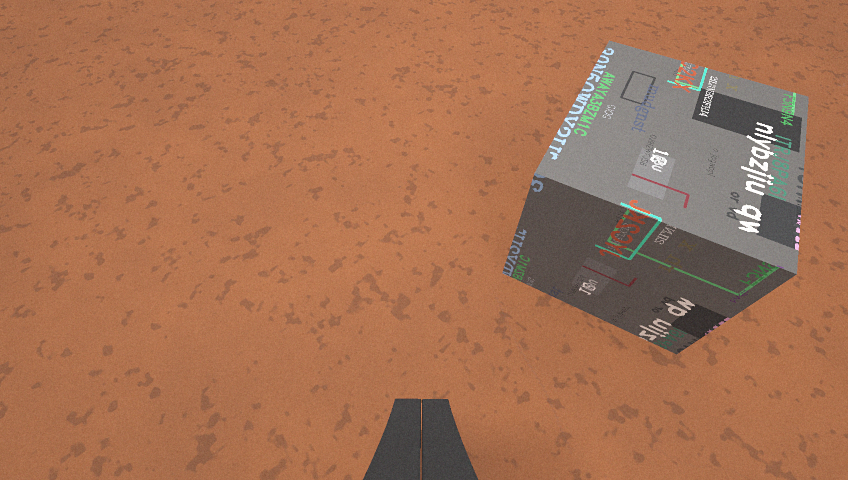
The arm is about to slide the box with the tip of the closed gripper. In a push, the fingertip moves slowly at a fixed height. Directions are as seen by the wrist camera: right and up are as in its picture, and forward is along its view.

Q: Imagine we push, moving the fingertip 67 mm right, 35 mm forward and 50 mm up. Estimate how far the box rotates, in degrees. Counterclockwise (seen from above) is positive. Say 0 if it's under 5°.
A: 0
